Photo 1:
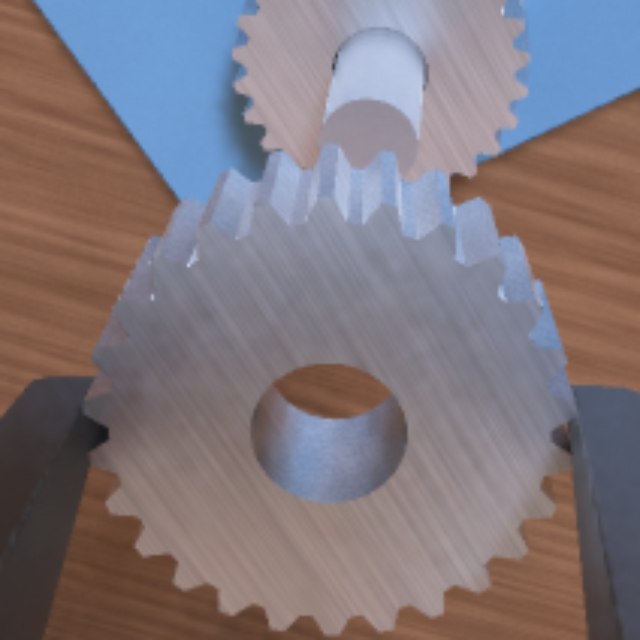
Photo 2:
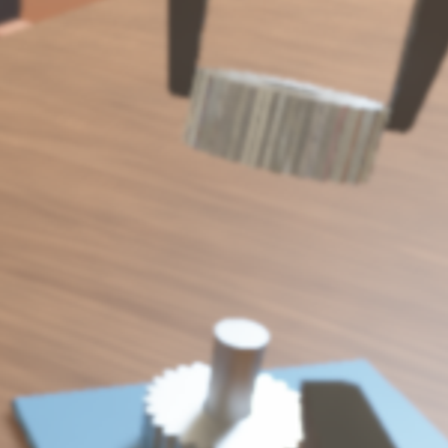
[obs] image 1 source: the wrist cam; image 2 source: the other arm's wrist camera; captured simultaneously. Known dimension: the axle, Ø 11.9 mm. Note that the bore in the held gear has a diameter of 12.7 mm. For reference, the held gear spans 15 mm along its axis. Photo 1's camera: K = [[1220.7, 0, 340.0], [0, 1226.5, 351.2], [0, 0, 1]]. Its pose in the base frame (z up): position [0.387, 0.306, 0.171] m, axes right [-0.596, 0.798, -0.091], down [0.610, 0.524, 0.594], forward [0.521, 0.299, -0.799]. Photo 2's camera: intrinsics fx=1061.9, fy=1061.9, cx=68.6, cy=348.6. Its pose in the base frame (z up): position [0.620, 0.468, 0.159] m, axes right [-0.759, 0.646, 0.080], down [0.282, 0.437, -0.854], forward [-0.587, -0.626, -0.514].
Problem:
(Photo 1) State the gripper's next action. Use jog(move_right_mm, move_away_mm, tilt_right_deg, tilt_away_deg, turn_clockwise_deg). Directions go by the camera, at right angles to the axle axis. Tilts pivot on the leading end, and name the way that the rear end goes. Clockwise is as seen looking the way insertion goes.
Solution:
jog(0.0, 0.0, -2, 12, 0)
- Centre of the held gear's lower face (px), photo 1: (334, 357)
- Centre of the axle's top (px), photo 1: (368, 145)
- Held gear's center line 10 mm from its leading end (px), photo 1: (331, 407)
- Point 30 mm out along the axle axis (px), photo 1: (346, 283)
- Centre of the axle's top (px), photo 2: (241, 333)
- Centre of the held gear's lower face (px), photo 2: (274, 159)
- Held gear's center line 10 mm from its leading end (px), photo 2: (286, 111)
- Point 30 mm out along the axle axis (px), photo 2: (264, 213)
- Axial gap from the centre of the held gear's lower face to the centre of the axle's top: 4.23 cm
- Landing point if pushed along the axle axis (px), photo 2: (241, 333)
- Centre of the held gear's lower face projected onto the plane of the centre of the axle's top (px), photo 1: (368, 145)
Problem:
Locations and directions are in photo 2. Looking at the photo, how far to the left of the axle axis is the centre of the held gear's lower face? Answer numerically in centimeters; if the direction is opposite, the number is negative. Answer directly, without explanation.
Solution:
0.00
